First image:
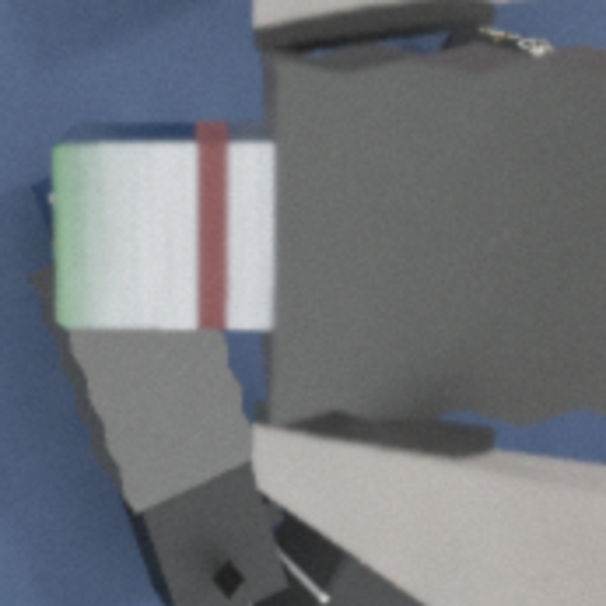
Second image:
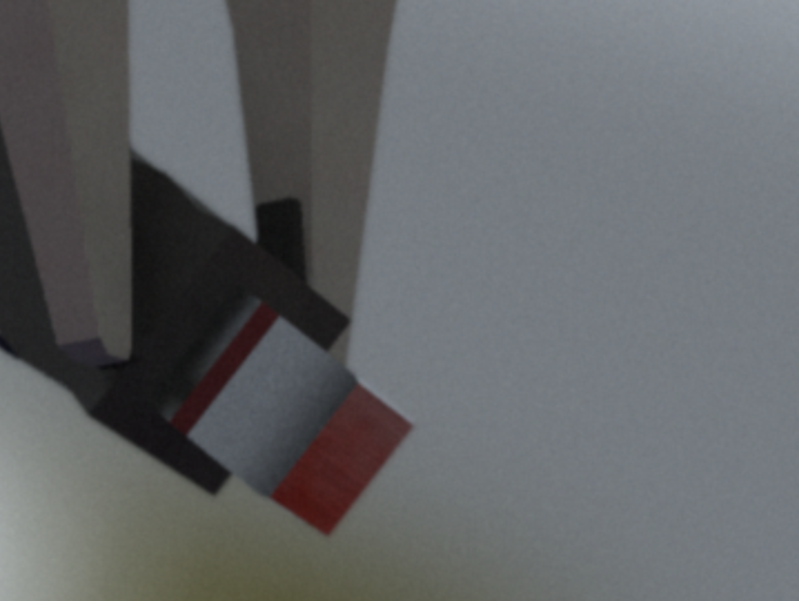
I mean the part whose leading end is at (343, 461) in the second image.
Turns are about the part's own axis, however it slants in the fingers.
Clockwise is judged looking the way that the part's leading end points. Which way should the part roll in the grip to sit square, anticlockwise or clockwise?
clockwise
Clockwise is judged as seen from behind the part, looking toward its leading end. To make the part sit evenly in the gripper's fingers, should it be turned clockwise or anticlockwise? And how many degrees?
11° clockwise
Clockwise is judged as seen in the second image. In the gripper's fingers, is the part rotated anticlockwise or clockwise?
clockwise
